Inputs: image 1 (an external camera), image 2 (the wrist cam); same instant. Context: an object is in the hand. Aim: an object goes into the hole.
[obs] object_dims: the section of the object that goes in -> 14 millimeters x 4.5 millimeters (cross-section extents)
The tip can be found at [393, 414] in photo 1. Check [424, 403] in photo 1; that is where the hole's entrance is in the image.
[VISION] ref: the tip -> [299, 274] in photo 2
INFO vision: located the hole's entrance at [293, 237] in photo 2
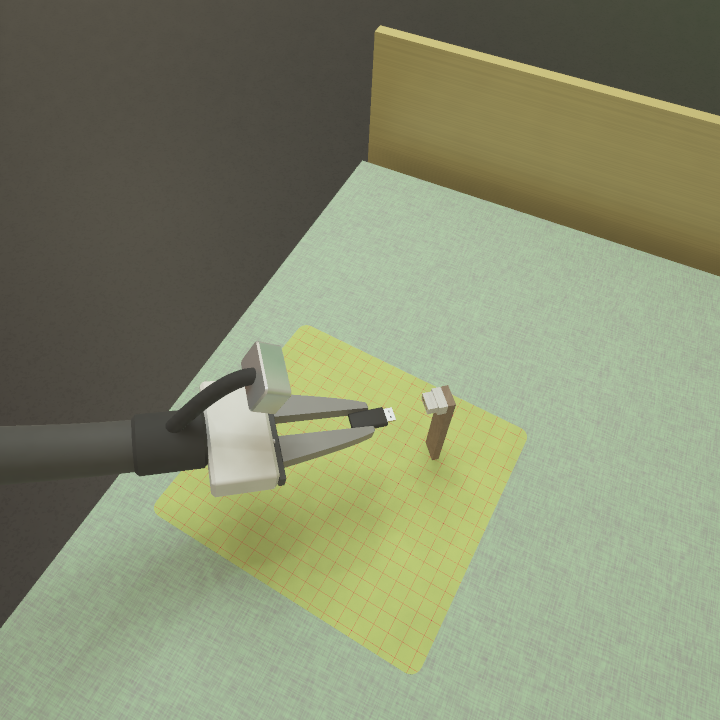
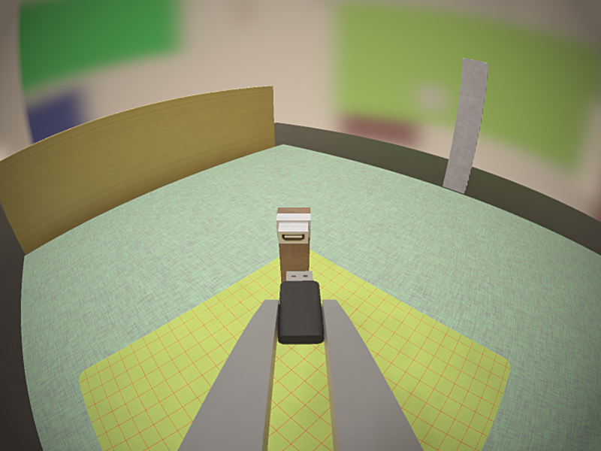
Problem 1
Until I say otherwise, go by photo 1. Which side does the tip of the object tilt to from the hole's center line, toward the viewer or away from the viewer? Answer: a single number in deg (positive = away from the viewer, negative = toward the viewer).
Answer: +3

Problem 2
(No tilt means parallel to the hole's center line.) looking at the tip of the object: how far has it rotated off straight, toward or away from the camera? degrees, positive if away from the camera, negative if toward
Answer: +3°

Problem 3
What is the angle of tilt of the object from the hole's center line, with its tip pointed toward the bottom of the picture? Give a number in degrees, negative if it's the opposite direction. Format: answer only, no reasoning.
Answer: 0

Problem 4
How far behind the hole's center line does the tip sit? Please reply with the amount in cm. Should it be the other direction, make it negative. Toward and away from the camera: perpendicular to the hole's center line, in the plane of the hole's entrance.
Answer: -0.10
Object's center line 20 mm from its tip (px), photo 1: [374, 418]
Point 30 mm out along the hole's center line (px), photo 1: [395, 409]
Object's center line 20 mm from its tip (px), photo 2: [300, 300]
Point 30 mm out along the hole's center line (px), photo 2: [292, 268]
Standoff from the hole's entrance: 3.30 cm
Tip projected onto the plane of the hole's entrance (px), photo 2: [299, 238]
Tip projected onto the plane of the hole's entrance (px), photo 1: [425, 407]
